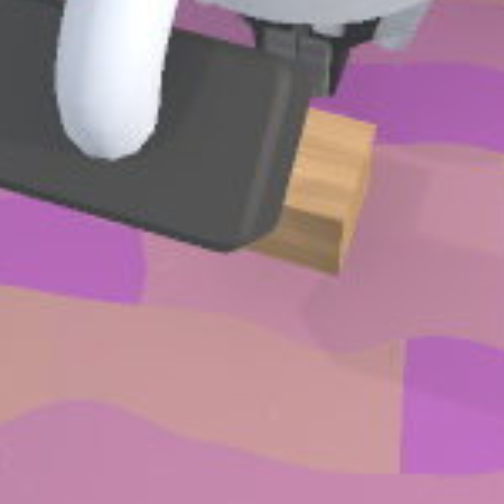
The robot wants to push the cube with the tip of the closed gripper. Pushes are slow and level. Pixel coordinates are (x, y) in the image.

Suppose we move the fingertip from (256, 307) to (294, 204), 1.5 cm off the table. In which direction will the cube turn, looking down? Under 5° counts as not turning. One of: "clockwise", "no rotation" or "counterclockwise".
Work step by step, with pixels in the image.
In the image, it goes mostly up.
The center of mass is at (302, 187). Projected to the push's height, it's at (302, 182).
The push's line passes through the center of mass.
Pushing up, through the center of mass, slides it with almost no turn.
Answer: no rotation
